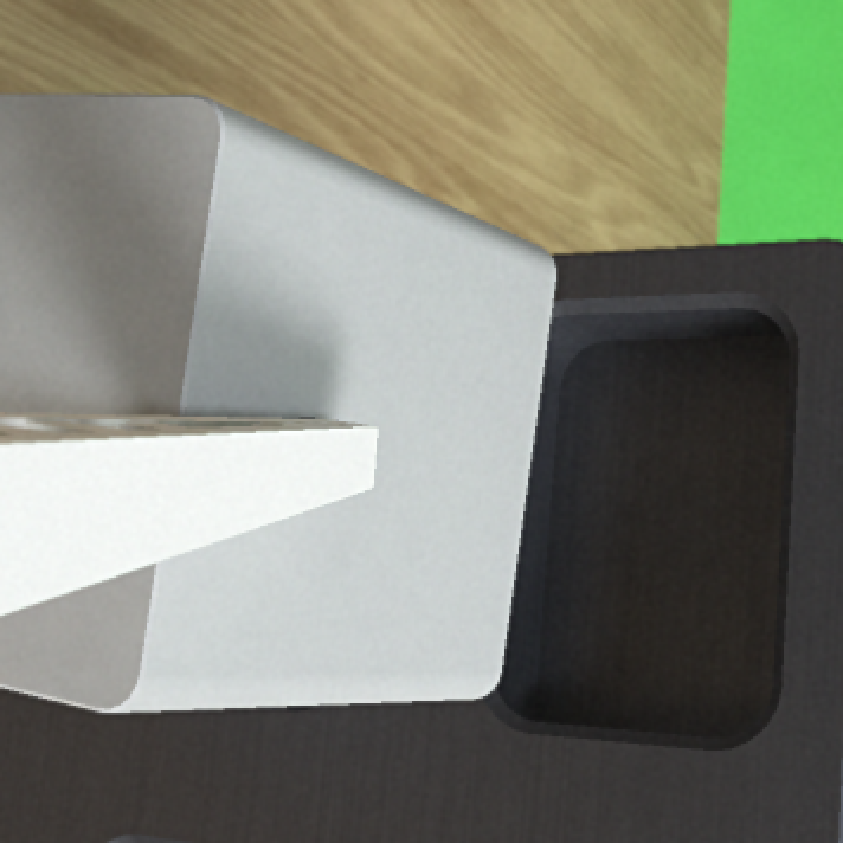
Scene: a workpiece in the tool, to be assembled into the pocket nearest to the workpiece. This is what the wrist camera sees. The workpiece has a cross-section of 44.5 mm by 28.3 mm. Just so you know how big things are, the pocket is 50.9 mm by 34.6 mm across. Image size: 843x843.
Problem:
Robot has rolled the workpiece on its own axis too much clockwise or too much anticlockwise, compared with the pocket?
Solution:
clockwise
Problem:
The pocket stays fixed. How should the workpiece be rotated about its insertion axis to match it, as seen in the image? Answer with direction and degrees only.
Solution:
counterclockwise 6 degrees
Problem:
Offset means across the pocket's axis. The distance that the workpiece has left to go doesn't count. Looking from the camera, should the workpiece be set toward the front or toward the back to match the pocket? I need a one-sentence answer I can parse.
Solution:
It should be set toward the front.
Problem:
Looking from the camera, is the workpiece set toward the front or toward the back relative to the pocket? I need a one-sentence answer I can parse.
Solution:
It is set toward the back.
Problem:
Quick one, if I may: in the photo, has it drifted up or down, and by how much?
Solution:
Down, 4.5 mm
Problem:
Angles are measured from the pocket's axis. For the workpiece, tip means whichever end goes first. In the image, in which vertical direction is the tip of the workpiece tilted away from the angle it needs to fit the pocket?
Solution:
Up
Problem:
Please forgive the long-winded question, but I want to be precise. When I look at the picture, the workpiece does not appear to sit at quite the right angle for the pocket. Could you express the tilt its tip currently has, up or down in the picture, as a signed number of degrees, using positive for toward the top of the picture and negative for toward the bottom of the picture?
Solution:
+6°
